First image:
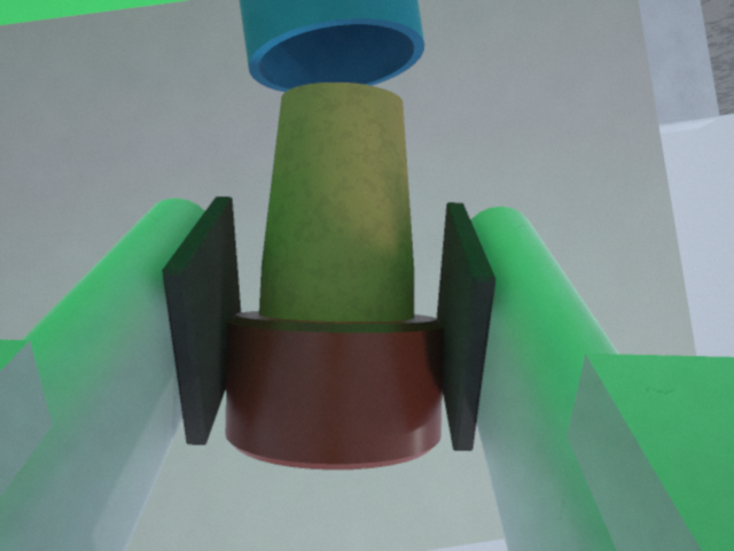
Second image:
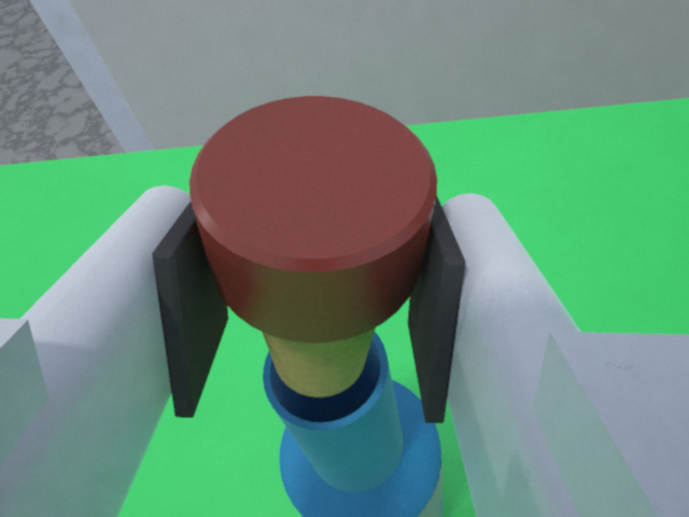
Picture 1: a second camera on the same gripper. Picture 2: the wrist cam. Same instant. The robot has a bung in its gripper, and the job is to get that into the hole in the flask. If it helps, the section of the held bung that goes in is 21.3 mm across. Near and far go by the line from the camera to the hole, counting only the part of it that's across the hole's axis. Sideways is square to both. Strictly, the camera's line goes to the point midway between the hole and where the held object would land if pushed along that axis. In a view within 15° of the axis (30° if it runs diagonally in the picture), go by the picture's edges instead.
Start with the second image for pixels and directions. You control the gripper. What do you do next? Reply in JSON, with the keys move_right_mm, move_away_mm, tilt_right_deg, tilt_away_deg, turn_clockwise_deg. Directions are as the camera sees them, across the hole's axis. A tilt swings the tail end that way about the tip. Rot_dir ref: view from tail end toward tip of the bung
{"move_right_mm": -0.1, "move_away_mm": 0.0, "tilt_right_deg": -10, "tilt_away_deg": 2, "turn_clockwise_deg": 0}
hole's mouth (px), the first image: (337, 61)
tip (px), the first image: (342, 102)
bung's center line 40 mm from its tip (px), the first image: (335, 387)
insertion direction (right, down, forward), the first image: [-0.14, -0.99, 0.04]
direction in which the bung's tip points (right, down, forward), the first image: [0.02, -1.00, 0.00]
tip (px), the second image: (319, 354)
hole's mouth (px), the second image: (324, 367)
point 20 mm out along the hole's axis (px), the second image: (303, 316)
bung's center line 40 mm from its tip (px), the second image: (315, 206)
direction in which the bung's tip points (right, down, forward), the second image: [-0.02, 0.61, 0.79]
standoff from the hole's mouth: 5.8 mm
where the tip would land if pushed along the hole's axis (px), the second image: (325, 367)
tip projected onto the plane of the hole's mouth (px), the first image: (336, 62)
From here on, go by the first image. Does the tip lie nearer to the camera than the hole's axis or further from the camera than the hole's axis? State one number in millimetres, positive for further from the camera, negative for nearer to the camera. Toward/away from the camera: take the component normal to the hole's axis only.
0.0
